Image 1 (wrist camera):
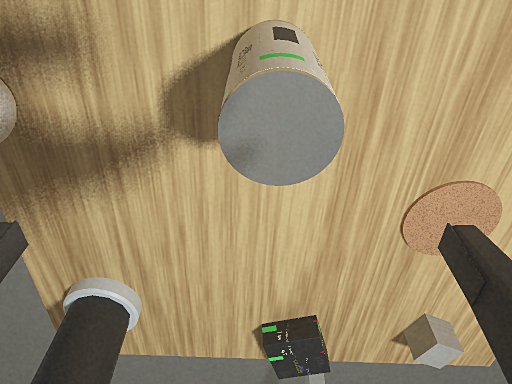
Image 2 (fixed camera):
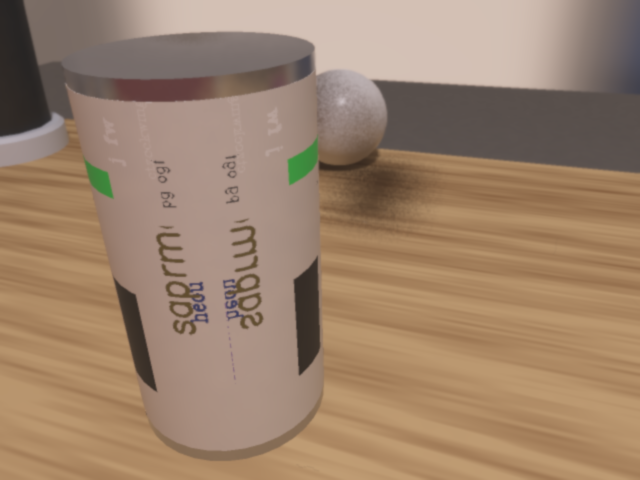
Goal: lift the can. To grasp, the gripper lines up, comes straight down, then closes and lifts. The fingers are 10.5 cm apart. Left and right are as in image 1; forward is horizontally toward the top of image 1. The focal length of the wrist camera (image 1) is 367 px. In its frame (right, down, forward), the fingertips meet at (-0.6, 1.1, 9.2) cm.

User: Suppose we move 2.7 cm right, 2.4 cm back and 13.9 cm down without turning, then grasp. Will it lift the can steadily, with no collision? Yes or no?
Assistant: Yes
